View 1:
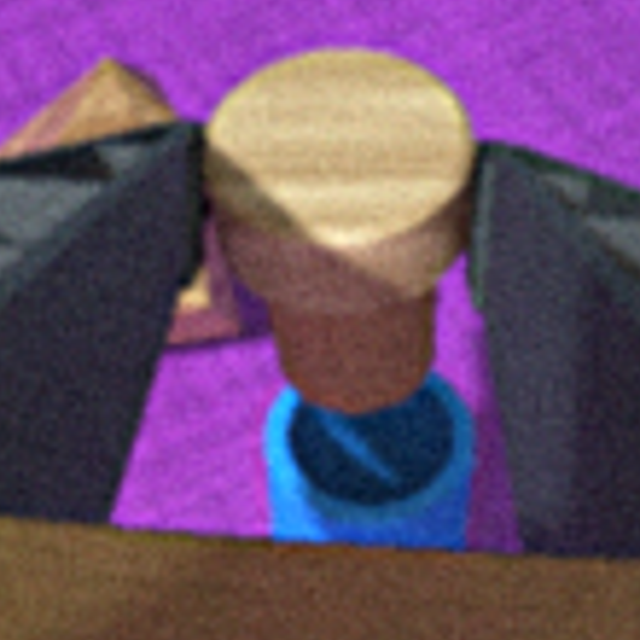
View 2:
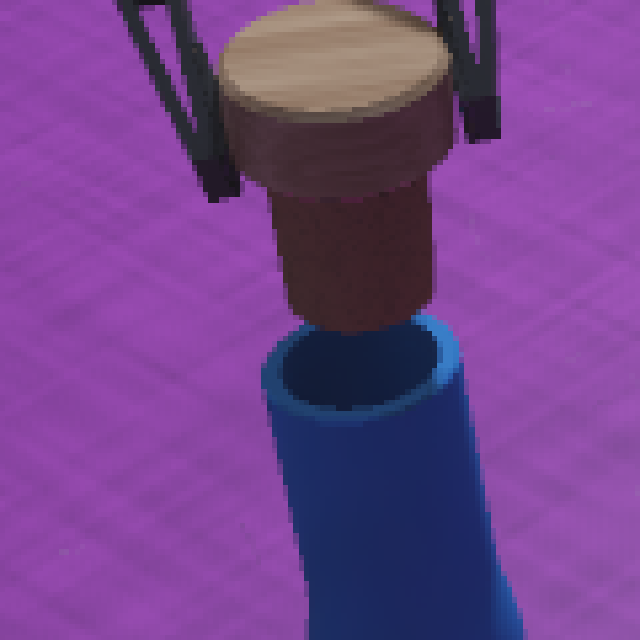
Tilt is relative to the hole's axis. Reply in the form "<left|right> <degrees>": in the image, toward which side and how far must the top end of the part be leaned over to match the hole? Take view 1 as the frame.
right 3.4

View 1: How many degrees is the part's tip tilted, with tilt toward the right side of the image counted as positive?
3.4°

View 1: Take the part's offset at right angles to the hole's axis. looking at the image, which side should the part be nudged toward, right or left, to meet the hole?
right

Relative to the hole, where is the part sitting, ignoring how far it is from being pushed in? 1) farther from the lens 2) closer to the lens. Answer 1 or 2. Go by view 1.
1
